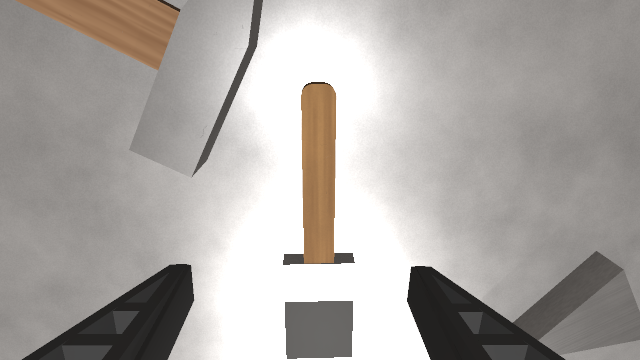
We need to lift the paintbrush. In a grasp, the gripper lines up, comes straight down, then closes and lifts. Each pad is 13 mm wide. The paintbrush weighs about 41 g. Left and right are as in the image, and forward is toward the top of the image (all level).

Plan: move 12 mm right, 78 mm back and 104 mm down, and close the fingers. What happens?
It's held firmly, and lifts cleanly.

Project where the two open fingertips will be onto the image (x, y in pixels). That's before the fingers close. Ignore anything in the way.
[272, 292] and [376, 293]

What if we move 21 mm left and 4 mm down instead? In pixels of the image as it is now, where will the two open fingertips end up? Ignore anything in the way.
[128, 277] and [340, 278]

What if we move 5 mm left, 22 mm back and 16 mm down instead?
[197, 307] and [378, 308]
